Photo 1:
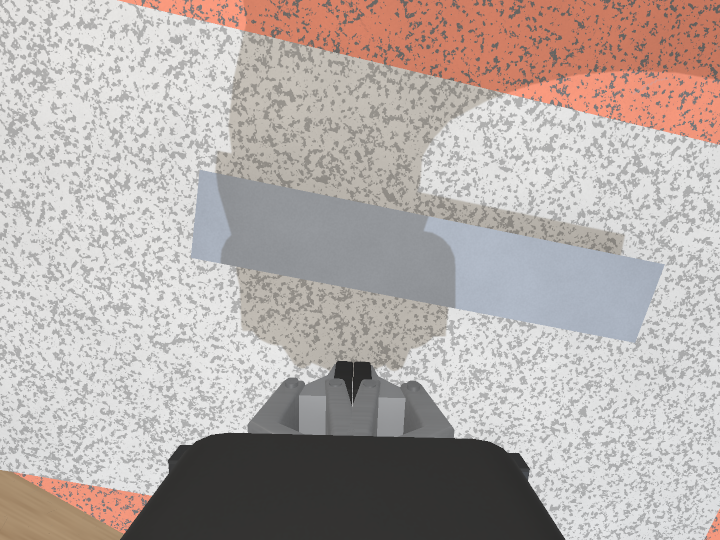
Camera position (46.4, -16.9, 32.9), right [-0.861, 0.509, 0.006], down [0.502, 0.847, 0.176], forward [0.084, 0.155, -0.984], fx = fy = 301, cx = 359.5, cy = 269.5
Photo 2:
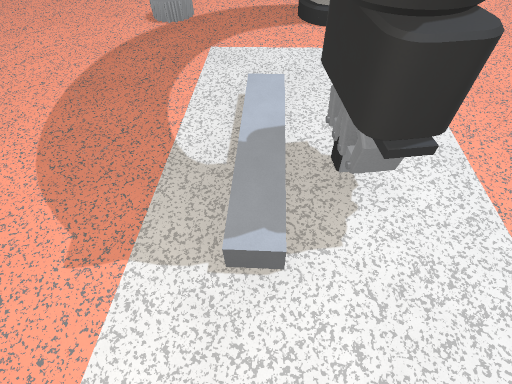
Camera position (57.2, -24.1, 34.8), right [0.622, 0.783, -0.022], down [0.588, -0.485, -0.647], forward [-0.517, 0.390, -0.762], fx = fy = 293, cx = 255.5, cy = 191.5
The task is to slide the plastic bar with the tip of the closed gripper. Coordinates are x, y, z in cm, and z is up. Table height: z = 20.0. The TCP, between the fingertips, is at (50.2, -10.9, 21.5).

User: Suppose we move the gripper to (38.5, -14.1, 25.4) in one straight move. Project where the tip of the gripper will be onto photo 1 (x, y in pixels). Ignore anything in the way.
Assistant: (698, 149)

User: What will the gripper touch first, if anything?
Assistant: Nothing
